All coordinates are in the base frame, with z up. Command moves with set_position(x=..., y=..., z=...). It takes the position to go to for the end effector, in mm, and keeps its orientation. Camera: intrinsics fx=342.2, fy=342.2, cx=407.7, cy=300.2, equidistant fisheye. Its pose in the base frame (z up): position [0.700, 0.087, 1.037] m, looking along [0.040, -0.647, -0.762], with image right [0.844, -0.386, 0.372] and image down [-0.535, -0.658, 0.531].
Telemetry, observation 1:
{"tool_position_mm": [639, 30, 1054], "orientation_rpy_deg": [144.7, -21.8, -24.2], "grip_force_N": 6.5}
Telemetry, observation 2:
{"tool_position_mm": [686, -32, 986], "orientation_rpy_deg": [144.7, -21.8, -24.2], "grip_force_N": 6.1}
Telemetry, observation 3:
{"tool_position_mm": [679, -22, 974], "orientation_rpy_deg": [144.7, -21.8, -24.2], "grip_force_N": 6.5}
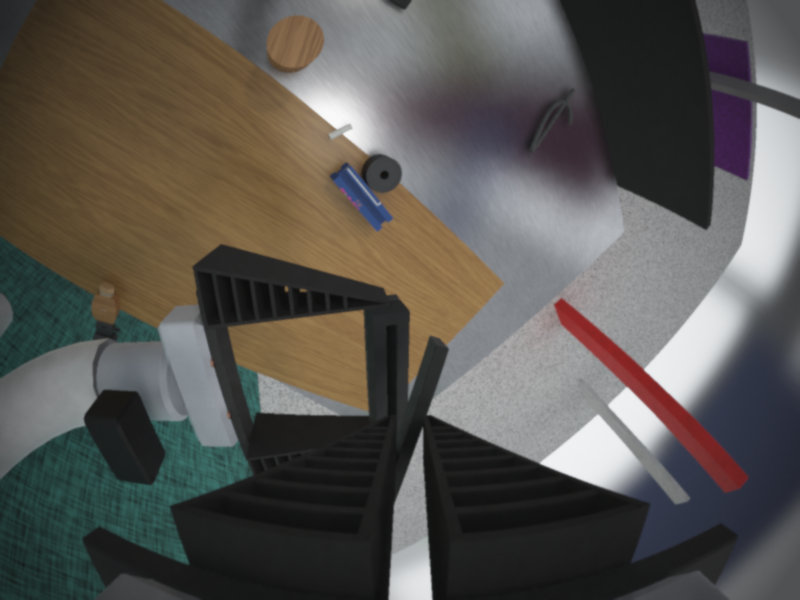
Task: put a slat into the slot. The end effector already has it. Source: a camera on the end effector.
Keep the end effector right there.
set_position(x=679, y=-22, z=974)
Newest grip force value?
6.5 N
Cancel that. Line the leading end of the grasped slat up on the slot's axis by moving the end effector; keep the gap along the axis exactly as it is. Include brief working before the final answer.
Now at [679, -22, 974]
Move by [-4, -2, 1]
x: 679 - 4 = 675
y: -22 - 2 = -24
z: 974 + 1 = 975
Answer: set_position(x=675, y=-24, z=975)
